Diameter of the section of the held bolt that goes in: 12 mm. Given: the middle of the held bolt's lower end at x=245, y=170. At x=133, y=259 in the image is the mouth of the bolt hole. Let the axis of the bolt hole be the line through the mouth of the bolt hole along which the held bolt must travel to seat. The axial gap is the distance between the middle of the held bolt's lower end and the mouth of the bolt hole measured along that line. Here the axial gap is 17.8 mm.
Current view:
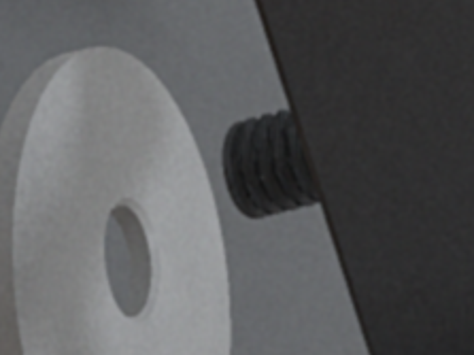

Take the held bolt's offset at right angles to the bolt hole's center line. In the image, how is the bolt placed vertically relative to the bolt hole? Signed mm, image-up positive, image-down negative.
+7.3 mm
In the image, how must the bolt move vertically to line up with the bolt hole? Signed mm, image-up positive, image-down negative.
-7.3 mm
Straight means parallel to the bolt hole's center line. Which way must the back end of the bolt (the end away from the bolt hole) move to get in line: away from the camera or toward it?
Away from the camera
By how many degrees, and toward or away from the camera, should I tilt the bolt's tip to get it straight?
6 degrees, toward the camera.
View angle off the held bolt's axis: 64 deg
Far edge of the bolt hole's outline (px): x=156, y=252
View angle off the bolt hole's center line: 65 deg
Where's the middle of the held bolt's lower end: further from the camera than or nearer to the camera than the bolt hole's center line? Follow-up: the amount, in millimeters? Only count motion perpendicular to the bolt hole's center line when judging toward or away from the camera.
6.3 mm nearer
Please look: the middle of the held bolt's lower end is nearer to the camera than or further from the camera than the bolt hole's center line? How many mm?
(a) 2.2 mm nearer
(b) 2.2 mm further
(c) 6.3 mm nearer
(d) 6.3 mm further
c
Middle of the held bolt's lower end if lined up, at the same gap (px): x=273, y=228
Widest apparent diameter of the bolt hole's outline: 112 px
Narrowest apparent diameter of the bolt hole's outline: 49 px
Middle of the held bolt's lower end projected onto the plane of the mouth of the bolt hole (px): x=101, y=202
